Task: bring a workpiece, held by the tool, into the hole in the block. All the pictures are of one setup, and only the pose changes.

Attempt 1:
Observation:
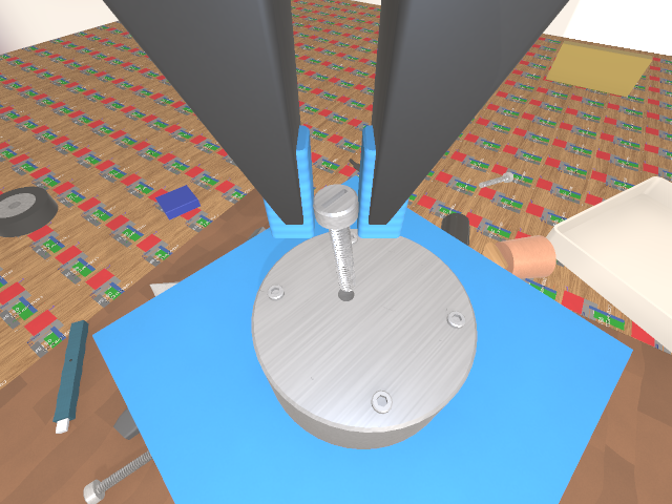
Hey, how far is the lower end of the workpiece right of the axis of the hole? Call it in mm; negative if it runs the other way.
+0.4
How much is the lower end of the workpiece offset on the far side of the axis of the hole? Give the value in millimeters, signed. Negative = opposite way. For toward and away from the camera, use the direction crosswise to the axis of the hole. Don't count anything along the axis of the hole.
-3.6
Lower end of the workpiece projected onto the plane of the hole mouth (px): (346, 302)

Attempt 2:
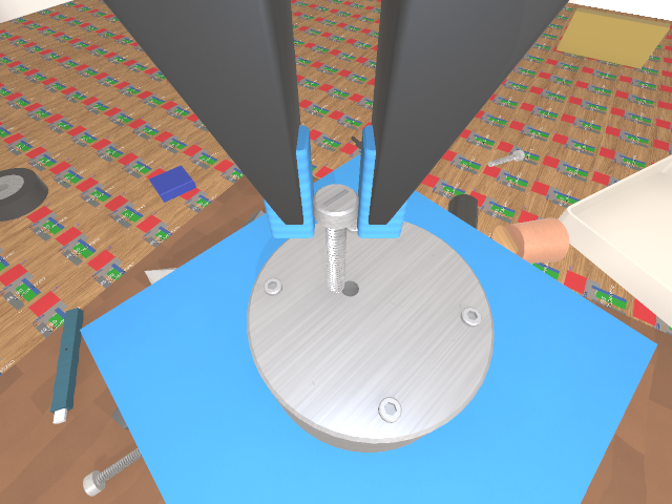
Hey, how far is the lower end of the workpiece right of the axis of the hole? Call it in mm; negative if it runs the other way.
-4.9
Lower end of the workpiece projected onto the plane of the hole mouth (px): (336, 288)

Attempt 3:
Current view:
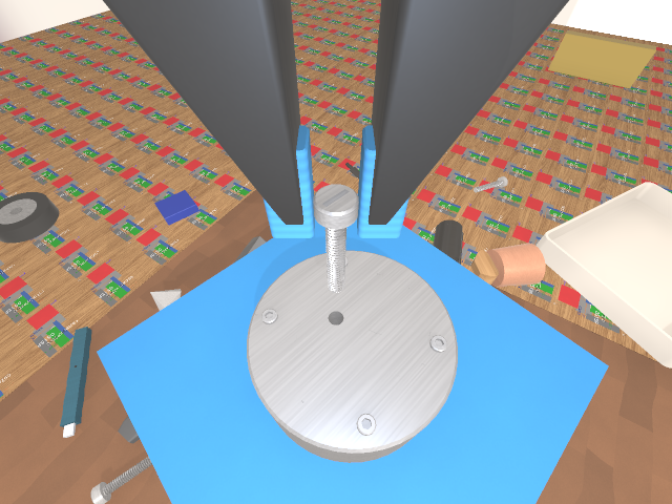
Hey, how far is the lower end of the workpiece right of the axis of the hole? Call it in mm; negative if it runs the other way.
0.0
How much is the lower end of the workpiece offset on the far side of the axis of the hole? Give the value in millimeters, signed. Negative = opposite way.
0.0
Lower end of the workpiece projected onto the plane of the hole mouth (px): (335, 318)

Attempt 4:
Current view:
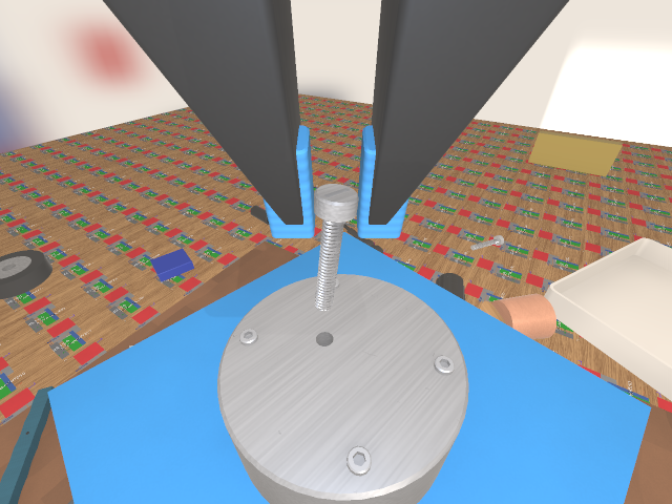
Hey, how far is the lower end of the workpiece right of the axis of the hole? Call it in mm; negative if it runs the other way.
+0.1
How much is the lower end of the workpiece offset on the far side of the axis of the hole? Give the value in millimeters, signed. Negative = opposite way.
+1.2
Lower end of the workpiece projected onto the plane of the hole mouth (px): (324, 336)

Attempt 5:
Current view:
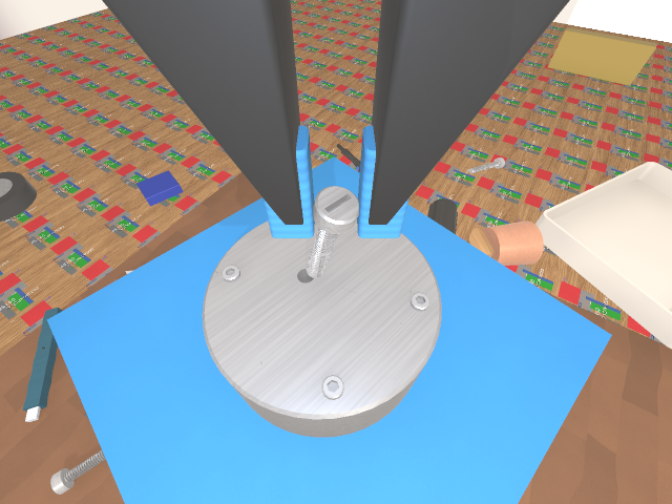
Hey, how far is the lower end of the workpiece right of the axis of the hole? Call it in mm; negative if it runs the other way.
+3.2
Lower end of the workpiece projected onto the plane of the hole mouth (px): (314, 275)

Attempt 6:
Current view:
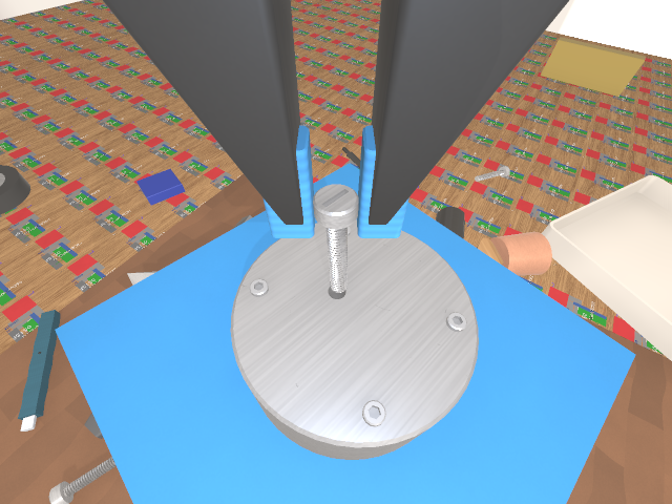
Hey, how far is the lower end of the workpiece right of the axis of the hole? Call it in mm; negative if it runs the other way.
+0.5
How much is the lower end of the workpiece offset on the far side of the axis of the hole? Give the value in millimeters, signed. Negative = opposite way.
+1.2
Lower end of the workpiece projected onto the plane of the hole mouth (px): (338, 288)

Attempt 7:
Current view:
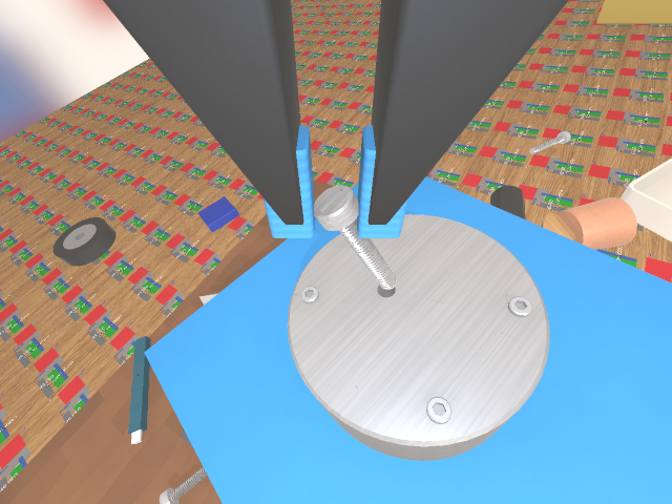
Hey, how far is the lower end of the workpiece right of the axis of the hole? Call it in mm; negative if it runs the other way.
+1.1
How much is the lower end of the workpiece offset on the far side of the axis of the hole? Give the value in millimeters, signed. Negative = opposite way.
+0.3
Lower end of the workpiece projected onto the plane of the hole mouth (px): (389, 288)

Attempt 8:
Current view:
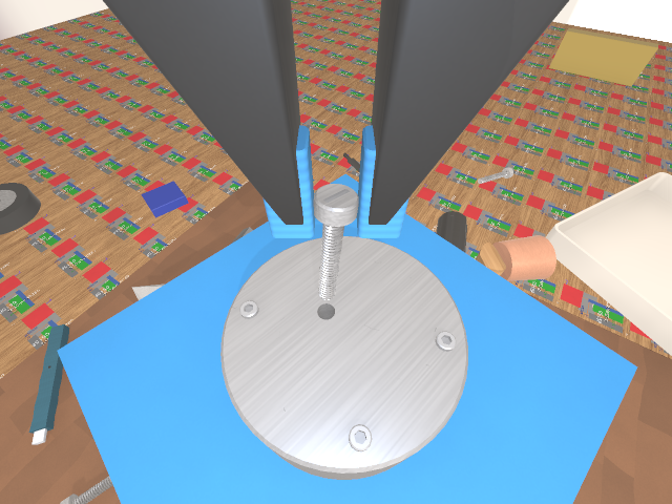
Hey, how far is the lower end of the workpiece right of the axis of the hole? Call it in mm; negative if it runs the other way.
+0.4
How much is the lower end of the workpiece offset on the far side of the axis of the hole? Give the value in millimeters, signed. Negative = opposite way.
+3.2
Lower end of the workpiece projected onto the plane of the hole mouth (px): (327, 303)
